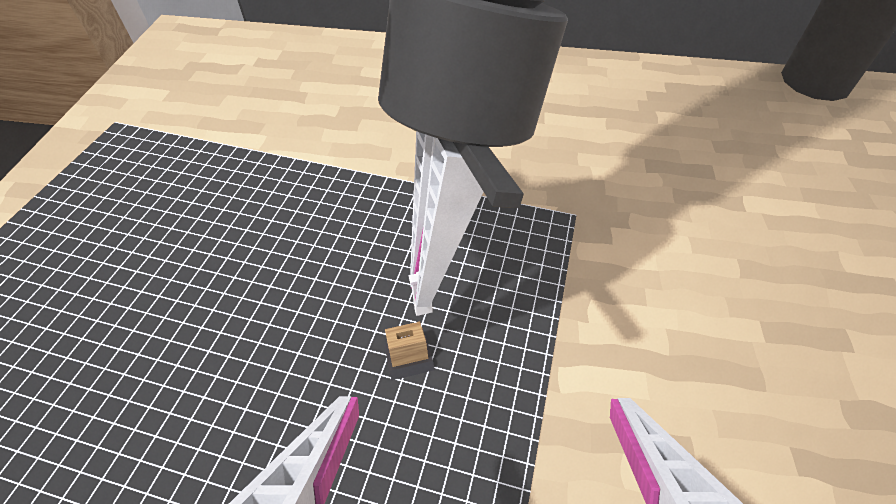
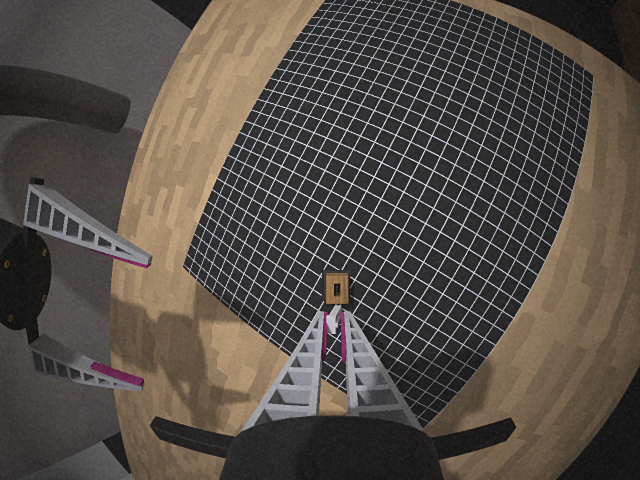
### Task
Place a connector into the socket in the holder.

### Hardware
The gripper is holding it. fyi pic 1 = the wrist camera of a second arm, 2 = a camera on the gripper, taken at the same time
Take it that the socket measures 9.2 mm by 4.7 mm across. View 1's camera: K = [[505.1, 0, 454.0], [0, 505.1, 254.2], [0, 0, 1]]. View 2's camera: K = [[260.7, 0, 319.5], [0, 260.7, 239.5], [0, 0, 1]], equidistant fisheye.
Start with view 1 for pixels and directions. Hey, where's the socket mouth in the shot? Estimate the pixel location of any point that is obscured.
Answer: (405, 334)
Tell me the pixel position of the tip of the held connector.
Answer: (423, 311)
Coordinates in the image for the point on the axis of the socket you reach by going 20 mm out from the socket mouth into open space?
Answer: (400, 307)
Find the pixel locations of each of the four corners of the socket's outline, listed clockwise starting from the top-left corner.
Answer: (395, 333), (412, 329), (414, 335), (397, 339)
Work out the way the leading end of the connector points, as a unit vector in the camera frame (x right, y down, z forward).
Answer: [0.02, 0.70, 0.72]
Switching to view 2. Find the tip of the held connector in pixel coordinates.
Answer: (338, 311)
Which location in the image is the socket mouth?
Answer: (337, 290)
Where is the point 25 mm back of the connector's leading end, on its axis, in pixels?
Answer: (331, 323)
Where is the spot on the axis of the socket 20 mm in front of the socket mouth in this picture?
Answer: (337, 296)
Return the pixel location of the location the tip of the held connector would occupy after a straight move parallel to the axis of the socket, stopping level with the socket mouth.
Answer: (338, 306)
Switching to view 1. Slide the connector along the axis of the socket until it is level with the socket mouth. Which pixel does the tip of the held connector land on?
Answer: (426, 328)
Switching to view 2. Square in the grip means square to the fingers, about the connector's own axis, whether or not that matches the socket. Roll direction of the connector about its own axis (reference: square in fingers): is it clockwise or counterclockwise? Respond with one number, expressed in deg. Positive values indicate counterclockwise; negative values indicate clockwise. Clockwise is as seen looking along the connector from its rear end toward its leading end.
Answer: 0
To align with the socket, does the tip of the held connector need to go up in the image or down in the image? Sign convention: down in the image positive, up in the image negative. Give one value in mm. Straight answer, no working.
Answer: -11.9
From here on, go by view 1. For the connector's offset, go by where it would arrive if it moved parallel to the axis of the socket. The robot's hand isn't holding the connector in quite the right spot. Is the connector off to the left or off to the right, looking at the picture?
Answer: It's off to the right.
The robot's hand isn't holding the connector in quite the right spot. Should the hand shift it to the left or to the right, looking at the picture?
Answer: It should shift it to the left.
